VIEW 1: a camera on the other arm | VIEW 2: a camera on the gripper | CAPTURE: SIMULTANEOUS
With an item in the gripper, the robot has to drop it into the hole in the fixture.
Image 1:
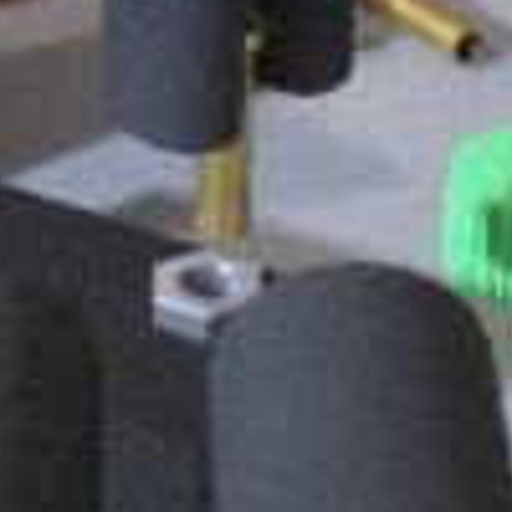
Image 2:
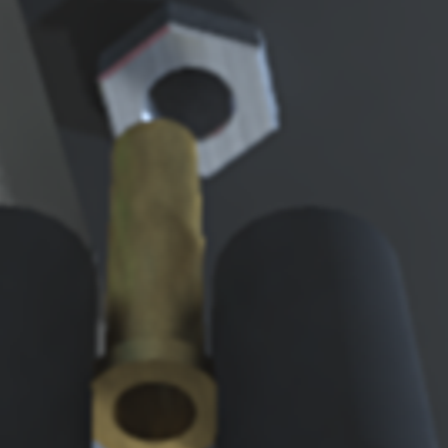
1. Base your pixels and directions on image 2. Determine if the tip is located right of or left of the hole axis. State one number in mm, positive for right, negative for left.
-3
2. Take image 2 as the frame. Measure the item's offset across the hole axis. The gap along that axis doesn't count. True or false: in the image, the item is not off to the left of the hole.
False
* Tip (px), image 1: (222, 225)
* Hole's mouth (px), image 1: (207, 281)
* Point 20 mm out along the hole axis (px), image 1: (211, 144)
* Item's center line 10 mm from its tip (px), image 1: (224, 157)
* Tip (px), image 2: (155, 153)
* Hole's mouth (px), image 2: (188, 105)
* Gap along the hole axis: 7 mm
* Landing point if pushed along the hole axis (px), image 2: (155, 106)
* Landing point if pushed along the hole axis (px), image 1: (221, 272)
